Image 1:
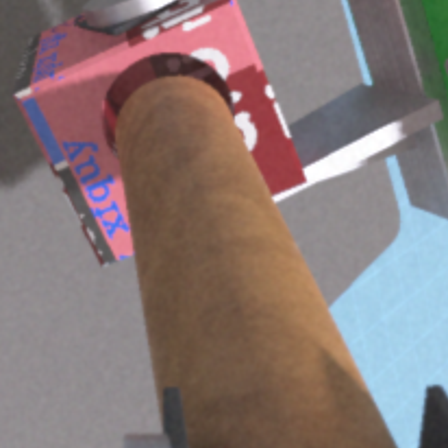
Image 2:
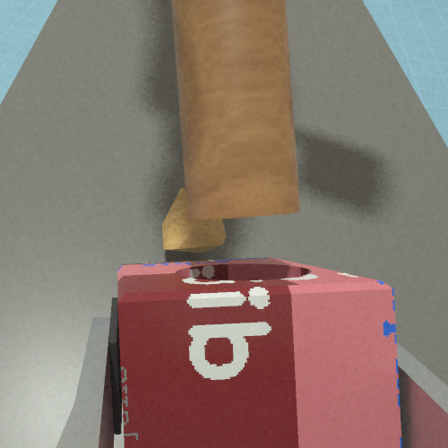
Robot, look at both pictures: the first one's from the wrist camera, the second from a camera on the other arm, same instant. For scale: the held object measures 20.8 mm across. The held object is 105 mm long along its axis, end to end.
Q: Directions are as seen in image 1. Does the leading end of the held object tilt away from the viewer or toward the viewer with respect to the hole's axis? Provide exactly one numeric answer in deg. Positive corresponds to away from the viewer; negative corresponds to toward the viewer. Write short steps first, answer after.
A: If it were straight, the held object would be seen about 20° from end-on
It's seen about 22° from end-on
Its rear end leans 22 - 20 = 2° away from the viewer, so its leading end points toward the viewer
Final answer: -2
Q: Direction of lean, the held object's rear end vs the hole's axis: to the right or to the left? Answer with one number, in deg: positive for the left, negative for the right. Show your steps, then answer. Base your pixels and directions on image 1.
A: Leading end at x=173, y=132
50 mm back along its center line: x=217, y=269
If it were straight, that would be at x=202, y=262
The difference has a component of 13.3 px to the right
At about 7.81 px/mm, that's 13.3 / 7.81 = 1.7 mm
Its rear end leans asin(1.7 / 50) = 2° that way, so its leading end points to the left
Final answer: -2
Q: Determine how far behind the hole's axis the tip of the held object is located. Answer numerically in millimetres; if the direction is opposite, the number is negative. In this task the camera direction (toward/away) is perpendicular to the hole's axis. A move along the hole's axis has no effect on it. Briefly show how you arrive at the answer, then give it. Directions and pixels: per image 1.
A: Image 1: leading end at x=173, y=132, hole at x=168, y=117
Image 2: leading end at x=241, y=215, hole at x=240, y=270
Let g be the gap along the axis, d the offset away from image 1's camera, and s the offset to the right in image 1
s ≈ 0.4 mm
In image 1 it looks 2.7 mm out along the axis: 0.33 g + 0.95 d = 2.7
In image 2 it looks 10.5 mm out along the axis: 0.99 g - 0.01 d - 0.13 s = 10.5
Solving: g = 10.6 mm, d = -0.9 mm
Final answer: -0.9
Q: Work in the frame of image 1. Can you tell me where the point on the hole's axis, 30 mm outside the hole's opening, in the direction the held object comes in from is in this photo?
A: x=181, y=178
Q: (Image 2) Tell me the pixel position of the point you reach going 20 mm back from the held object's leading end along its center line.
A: x=234, y=112
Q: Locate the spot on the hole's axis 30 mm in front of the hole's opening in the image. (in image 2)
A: x=232, y=117
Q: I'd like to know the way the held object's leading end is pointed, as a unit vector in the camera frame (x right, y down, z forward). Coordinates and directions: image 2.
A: [0.08, 1.00, 0.02]
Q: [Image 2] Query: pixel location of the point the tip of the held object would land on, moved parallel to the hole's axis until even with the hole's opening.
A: x=244, y=271
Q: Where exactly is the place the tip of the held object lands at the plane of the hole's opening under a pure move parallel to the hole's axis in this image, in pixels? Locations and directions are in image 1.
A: x=169, y=113
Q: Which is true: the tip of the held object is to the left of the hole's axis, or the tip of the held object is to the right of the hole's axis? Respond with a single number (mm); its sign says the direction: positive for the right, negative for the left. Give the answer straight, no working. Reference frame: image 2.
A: 0.8
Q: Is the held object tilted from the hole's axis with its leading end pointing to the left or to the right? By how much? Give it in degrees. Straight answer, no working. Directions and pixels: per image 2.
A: 1 degree right
